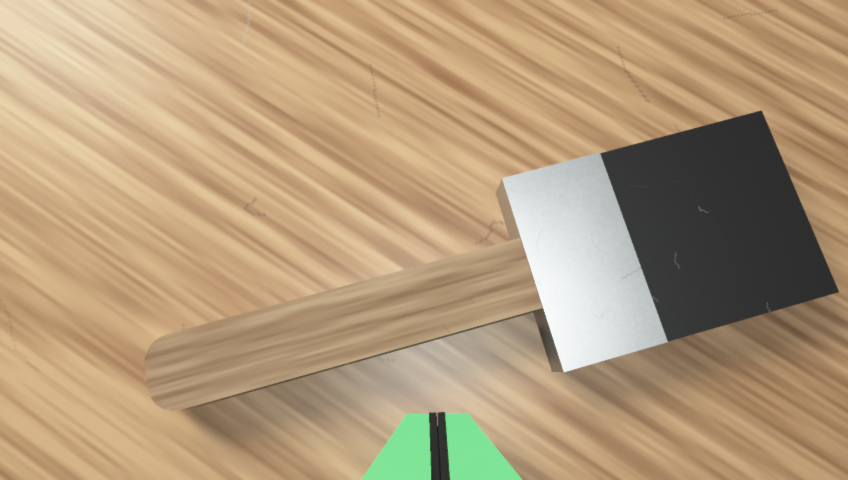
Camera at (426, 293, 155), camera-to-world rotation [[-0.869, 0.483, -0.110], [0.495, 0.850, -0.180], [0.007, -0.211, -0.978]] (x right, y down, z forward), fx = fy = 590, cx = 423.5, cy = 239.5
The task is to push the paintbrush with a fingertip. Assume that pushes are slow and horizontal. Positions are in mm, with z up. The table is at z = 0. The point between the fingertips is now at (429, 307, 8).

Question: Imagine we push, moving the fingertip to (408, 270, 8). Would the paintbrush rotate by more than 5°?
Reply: Yes.
